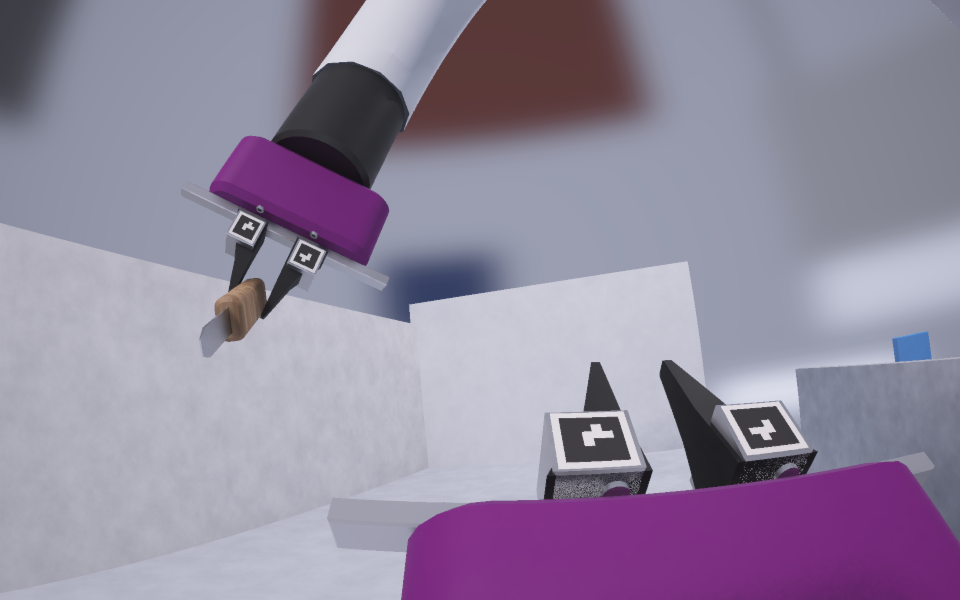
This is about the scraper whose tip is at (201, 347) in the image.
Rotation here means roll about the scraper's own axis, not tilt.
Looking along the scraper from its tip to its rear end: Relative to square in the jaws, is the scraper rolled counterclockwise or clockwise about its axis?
counterclockwise
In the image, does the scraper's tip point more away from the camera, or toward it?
toward
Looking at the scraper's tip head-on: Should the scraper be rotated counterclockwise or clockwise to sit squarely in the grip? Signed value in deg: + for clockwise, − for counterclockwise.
31
